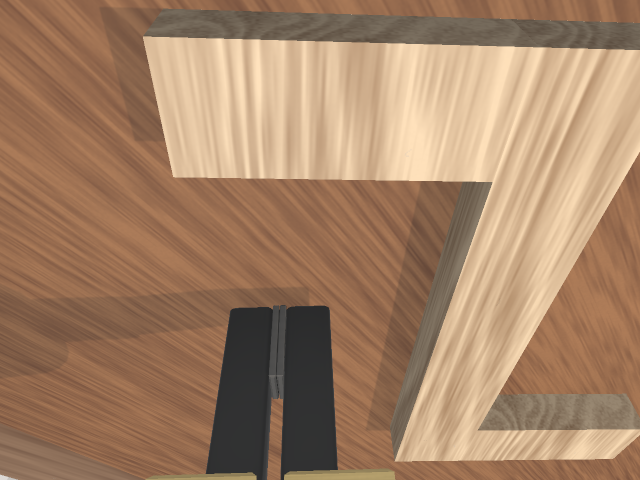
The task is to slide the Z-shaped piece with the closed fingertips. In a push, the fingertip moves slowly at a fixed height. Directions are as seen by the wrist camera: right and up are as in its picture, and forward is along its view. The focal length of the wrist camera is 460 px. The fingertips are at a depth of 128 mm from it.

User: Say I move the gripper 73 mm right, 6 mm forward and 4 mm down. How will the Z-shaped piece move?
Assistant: It slides along with almost no turn.

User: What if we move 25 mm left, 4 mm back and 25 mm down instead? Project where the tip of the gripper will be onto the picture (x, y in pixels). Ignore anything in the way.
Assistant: (187, 412)

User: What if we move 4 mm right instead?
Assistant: (297, 316)
